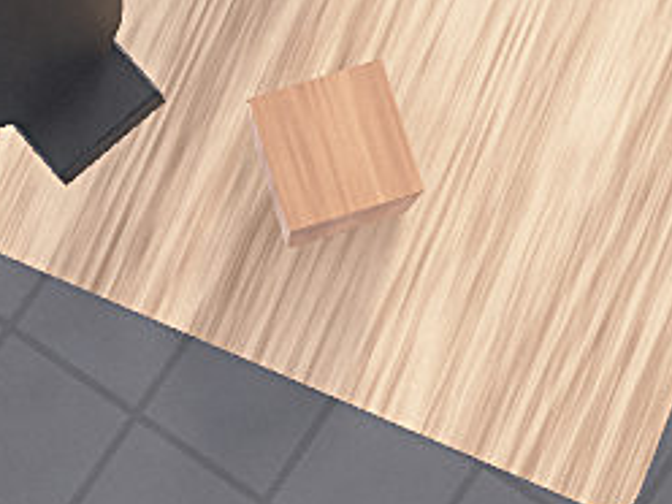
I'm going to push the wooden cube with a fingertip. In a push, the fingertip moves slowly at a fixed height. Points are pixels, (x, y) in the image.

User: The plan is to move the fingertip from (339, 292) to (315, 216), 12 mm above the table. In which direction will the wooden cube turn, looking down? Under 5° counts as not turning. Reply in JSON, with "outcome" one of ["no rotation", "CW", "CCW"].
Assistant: {"outcome": "CW"}
